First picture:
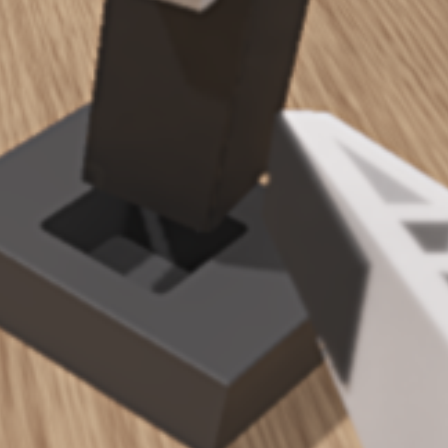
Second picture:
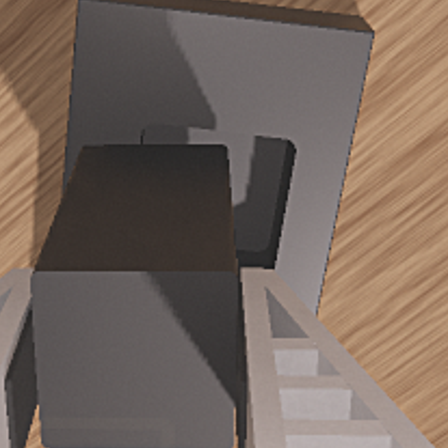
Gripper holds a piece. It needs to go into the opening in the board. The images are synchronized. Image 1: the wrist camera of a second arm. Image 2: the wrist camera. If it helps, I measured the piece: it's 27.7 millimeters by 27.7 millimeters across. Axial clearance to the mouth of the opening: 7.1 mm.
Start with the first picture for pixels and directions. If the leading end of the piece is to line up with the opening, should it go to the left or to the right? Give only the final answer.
Left
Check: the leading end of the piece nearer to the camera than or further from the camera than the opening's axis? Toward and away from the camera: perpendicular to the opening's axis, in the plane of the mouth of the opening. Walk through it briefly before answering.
The first picture: tip at (176, 173), opening at (143, 226)
The second picture: tip at (154, 215), opening at (209, 205)
Let g be the gap along the axis, d the offset away from the first picture's camera, and s the offset to the right in the first picture
s ≈ 4.4 mm
In the first picture it looks 11.4 mm out along the axis: 0.8 g + 0.6 d - 0.01 s = 11.4
In the second picture it looks -10.5 mm across the axis (right is positive): -0.93 d - 0.37 s = -10.5
Solving: g = 7.2 mm, d = 9.5 mm
So: Further
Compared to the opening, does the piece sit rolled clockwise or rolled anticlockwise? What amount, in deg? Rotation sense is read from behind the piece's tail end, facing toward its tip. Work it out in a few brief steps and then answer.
Across its tip, its midline runs from (114, 148) to (242, 199)
Matched to the opening, that would run from (119, 144) to (237, 203)
So it's rolled about 7° anticlockwise
So: Anticlockwise, 7°
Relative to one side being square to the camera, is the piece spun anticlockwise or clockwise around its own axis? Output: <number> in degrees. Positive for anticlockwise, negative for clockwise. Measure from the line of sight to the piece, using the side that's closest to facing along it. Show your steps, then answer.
Across its tip, its midline runs from (114, 148) to (242, 199)
Square to the camera, that would run from (105, 162) to (249, 184)
So it's rolled about 22° clockwise
So: -22
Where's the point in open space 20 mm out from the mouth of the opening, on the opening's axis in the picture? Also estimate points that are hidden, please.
(157, 142)
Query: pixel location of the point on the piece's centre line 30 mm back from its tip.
(200, 40)
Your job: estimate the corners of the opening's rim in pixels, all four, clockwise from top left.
(34, 225), (128, 164), (253, 227), (161, 297)
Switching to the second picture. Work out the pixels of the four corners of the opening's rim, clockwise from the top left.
(142, 121), (298, 140), (272, 284), (126, 266)
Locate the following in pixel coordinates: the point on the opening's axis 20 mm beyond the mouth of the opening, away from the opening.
(209, 239)
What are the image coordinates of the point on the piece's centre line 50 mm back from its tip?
(140, 319)
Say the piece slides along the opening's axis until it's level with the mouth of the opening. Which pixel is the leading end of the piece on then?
(156, 204)
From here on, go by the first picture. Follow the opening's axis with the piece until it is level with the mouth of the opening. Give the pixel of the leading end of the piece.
(171, 202)
